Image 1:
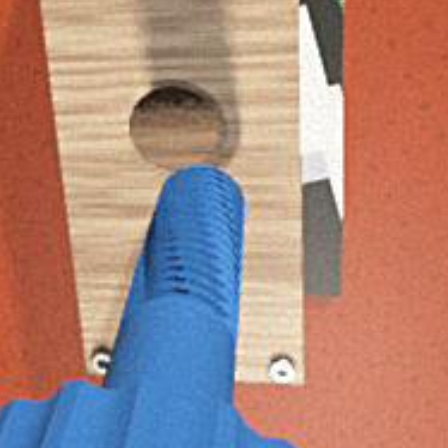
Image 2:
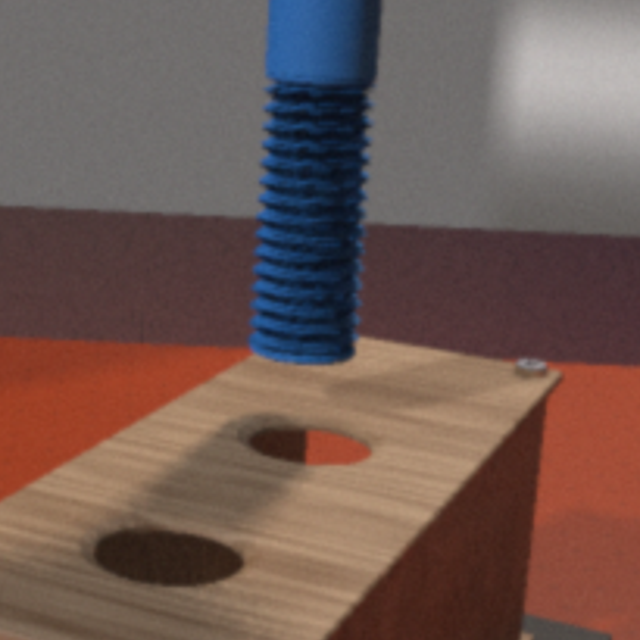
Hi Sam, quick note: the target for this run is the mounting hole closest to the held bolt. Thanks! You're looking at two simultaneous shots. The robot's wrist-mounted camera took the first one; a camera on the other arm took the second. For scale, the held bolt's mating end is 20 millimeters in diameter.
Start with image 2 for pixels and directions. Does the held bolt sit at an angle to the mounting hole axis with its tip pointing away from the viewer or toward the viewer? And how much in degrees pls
Toward, 1°
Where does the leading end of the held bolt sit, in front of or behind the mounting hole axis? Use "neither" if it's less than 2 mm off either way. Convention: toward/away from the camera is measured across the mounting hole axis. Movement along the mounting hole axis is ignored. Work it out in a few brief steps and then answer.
Image 2: tip at (302, 352), mounting hole at (310, 439)
Image 1: tip at (201, 202), mounting hole at (172, 131)
Let g be the gap along the axis, d the offset away from image 2's camera, and s the offset to the right in image 2
s ≈ -2.5 mm
In image 2 it looks 15.5 mm out along the axis: 0.95 g + 0.32 d = 15.5
In image 1 it looks 11.5 mm across the axis (right is positive): 0.67 d - 0.74 s = 11.5
Solving: g = 11.5 mm, d = 14.4 mm
Answer: Behind
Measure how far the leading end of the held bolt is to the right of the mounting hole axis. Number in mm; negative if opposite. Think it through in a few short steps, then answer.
Tip at (302, 352), mounting hole at (310, 439)
Gap along the axis ≈ 11.5 mm
Pushed straight in, it lands at (298, 412)
Its miss has a component of 14.3 px to the left
Scale that way ≈ 5.69 px/mm
Offset = 14.3 / 5.69 = 2.5 mm
Answer: -2.5
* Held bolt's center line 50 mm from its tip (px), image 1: (175, 352)
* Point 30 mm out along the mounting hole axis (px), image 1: (152, 188)
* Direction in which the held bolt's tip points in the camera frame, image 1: [0.15, -0.34, 0.93]
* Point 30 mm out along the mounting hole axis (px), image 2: (323, 269)
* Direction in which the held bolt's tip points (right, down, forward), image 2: [-0.05, 0.98, 0.19]
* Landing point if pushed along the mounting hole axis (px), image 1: (206, 180)
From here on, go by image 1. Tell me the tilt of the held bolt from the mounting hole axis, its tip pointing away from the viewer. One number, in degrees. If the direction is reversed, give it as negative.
-1
